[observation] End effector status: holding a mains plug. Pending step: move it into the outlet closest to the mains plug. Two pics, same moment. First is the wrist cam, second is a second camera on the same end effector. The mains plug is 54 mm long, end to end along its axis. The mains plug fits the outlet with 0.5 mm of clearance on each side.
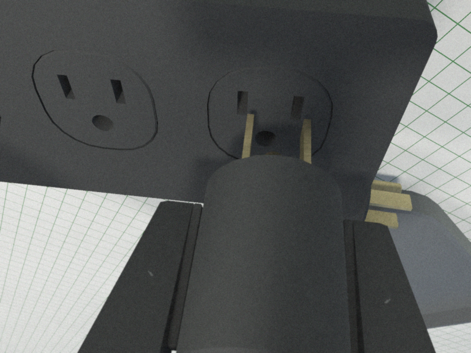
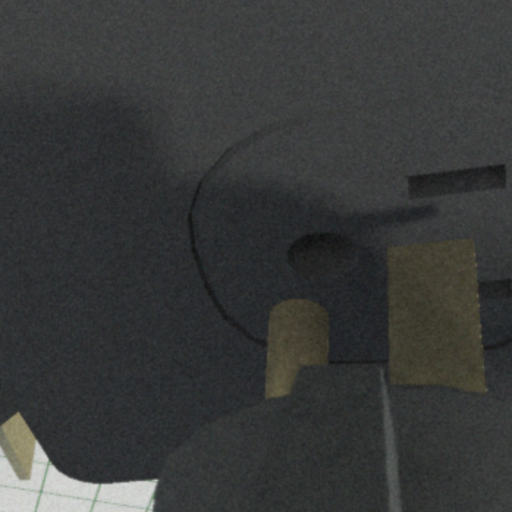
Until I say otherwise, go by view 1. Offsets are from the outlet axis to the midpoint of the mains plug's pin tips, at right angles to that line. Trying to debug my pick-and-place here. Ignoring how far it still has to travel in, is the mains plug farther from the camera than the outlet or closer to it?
Farther

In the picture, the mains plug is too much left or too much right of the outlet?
Too much right

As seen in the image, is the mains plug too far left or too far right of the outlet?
Too far right
